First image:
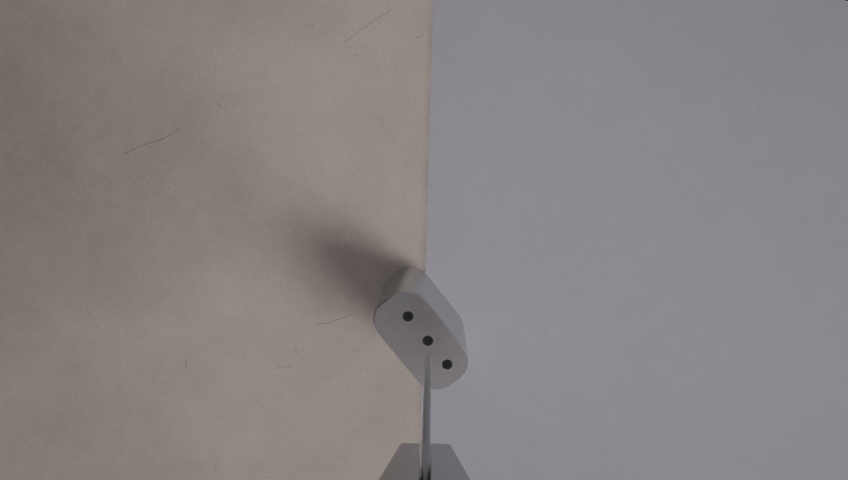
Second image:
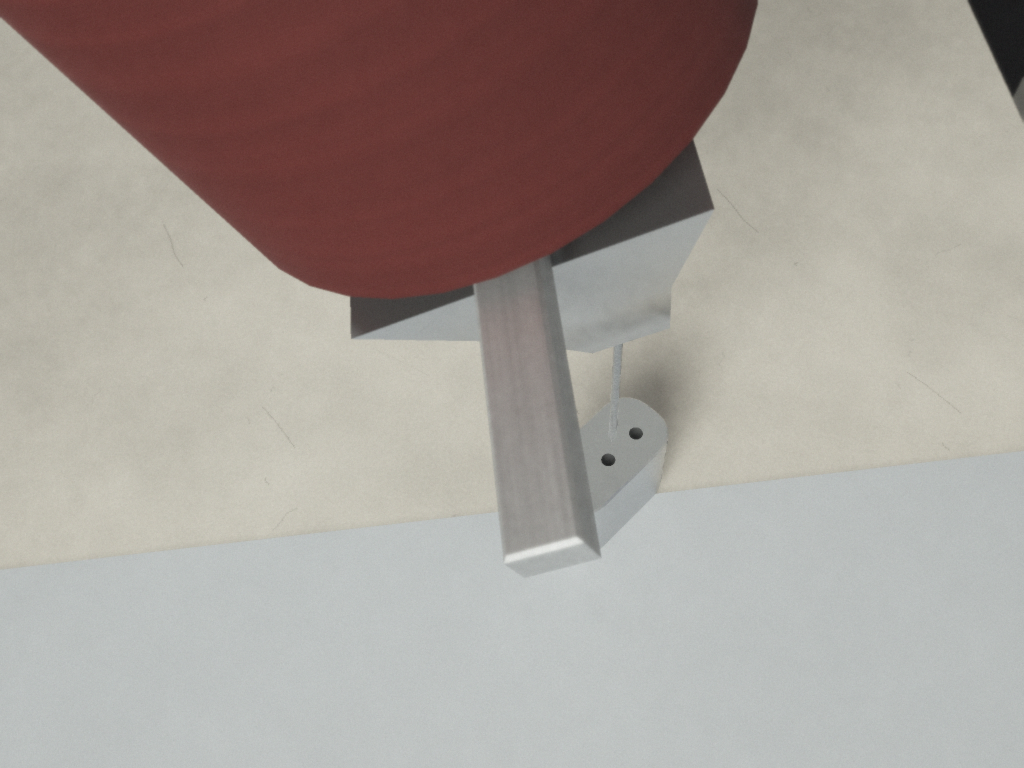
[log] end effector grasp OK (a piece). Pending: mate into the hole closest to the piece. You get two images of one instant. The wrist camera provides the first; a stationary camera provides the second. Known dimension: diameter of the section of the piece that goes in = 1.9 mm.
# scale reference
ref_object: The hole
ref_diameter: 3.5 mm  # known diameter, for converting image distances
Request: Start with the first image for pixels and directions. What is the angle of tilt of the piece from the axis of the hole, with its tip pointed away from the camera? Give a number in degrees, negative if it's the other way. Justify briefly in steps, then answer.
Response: If it were straight, the piece would be seen about 27° from end-on
It's seen about 27° from end-on
Its rear end leans 27 - 27 = 0°
Answer: 0
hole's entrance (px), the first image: [427, 340]
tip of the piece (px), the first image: [428, 353]
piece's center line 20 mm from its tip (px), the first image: [427, 391]
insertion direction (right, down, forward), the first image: [0.02, -0.21, 0.98]
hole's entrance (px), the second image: [608, 459]
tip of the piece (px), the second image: [612, 441]
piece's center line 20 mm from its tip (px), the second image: [614, 398]
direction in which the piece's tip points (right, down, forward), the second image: [0.06, 0.53, 0.85]
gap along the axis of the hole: 9.9 mm
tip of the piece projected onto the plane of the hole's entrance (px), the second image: [611, 460]
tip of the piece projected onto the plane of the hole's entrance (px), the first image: [428, 338]
